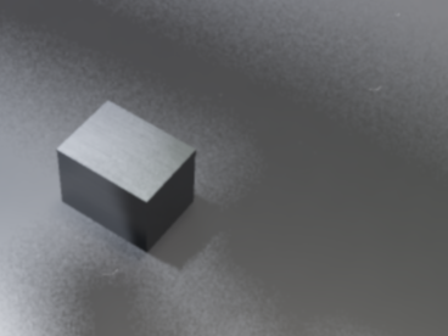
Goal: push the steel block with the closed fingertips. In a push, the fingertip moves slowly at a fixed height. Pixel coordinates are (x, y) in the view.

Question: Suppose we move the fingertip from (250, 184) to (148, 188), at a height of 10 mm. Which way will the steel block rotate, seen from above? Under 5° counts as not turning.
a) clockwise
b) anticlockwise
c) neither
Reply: c
